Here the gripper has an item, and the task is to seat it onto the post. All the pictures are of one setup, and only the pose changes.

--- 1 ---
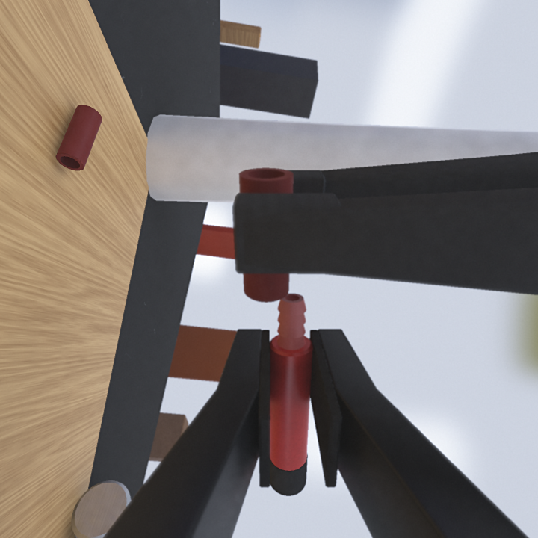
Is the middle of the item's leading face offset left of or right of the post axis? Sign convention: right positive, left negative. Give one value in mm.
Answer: -6
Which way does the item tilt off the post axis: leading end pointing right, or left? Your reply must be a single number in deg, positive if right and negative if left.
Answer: 0
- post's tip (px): (292, 297)
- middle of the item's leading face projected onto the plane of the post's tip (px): (266, 298)
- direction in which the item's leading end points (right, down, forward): [0.00, 0.87, 0.49]

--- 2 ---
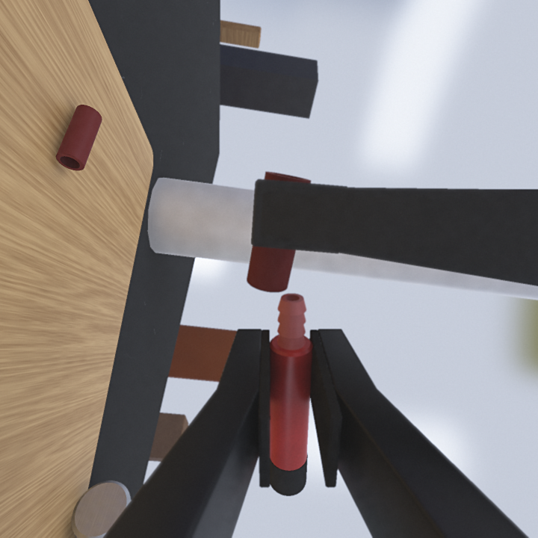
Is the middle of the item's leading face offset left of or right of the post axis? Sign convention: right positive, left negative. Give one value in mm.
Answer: -6
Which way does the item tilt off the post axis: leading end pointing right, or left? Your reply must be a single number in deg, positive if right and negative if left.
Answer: -11
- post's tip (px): (292, 297)
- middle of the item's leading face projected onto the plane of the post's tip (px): (266, 288)
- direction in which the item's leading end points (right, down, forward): [-0.18, 0.93, 0.32]

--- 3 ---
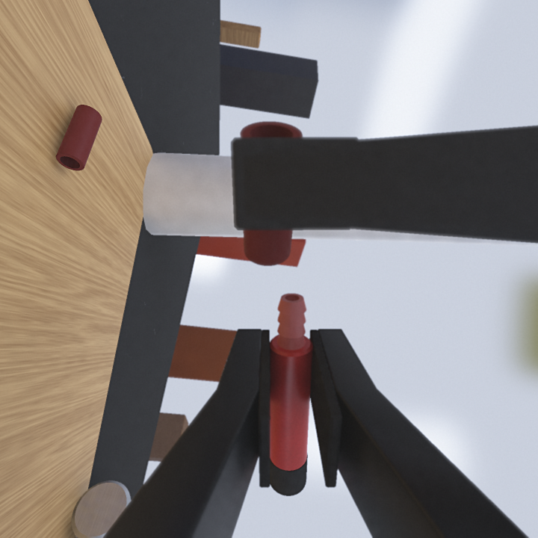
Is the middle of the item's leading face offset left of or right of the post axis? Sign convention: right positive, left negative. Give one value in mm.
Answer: -6
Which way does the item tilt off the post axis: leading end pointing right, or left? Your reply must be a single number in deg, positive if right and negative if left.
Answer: -3
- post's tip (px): (292, 297)
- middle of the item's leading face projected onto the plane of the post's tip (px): (267, 296)
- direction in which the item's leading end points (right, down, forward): [-0.03, 0.70, 0.71]

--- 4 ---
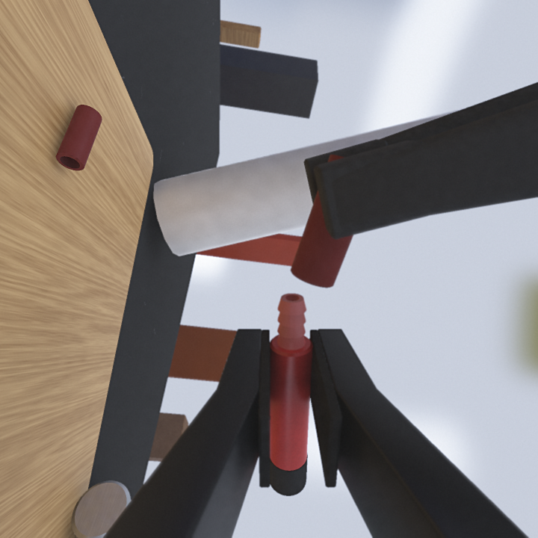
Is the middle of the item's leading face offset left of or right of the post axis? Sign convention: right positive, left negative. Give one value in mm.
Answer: +4
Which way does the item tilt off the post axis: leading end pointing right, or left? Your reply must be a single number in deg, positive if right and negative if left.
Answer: -17
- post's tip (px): (292, 297)
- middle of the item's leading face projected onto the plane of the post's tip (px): (310, 297)
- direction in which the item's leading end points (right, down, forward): [-0.30, 0.91, 0.29]

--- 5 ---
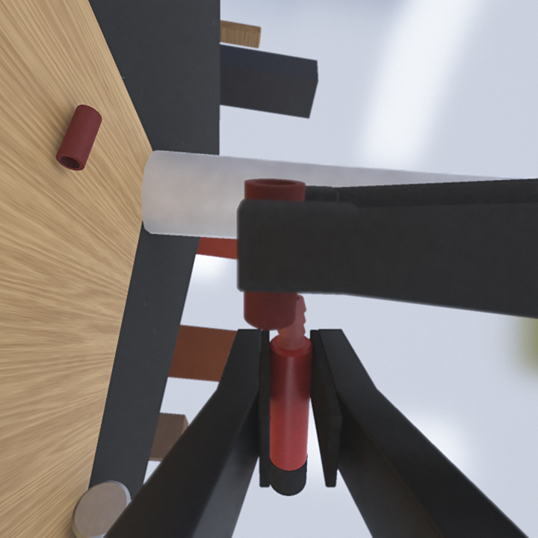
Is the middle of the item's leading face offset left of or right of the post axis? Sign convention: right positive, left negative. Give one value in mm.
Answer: -5
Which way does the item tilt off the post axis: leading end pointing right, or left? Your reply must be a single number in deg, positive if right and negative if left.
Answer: -2
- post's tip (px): (292, 297)
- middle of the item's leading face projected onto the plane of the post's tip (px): (269, 321)
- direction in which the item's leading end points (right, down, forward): [-0.03, 0.93, 0.37]

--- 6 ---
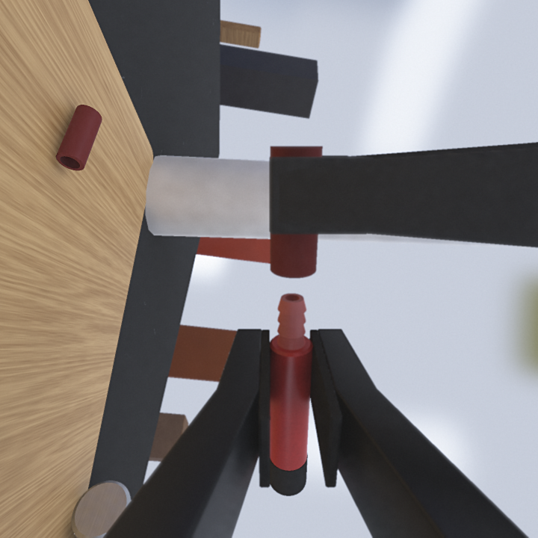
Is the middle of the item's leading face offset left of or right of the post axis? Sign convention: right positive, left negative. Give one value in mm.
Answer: 0
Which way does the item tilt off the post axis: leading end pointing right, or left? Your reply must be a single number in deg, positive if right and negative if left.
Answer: 0
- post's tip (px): (292, 297)
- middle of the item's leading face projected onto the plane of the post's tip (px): (292, 297)
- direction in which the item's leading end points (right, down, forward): [0.00, 0.94, 0.34]
